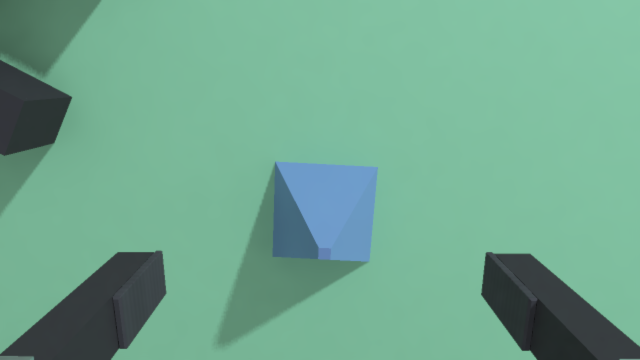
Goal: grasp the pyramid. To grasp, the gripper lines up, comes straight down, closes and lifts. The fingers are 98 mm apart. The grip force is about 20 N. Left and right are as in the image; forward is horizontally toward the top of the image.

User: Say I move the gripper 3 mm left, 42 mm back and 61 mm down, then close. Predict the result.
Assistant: The fingers miss it, and close on air.
